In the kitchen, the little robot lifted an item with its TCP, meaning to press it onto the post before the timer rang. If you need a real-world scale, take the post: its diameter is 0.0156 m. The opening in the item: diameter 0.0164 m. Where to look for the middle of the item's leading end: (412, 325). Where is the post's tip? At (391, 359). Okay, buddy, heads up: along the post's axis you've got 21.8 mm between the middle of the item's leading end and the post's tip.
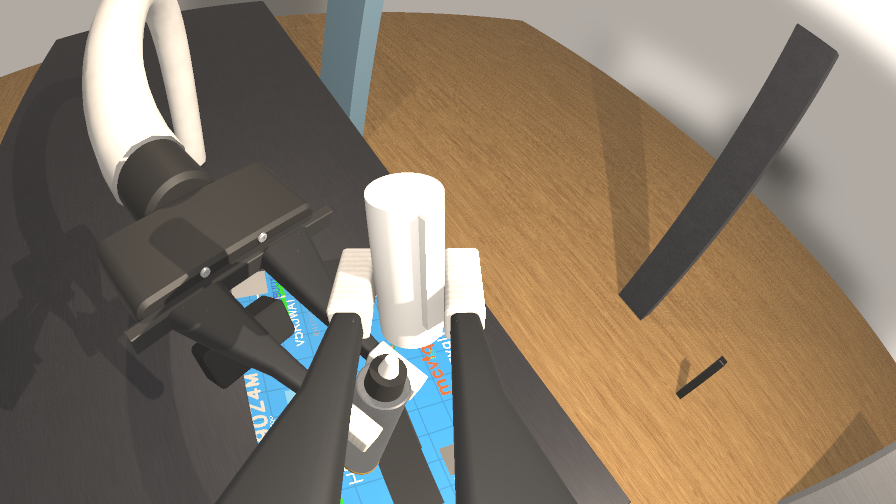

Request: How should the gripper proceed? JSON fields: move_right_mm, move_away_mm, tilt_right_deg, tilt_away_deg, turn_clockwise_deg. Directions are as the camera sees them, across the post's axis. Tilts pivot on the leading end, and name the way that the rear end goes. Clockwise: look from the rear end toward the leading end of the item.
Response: {"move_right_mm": -2.5, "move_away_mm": -0.7, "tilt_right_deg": 16, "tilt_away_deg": -2, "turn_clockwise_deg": 0}
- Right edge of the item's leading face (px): (442, 329)
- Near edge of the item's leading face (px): (403, 348)
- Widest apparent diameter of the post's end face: 13 px
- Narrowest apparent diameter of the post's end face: 11 px
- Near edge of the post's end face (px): (390, 365)
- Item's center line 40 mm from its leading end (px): (405, 217)
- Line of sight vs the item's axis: 42.7 degrees
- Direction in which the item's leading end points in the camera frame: [-0.01, 0.79, 0.61]
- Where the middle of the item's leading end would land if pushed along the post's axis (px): (399, 360)
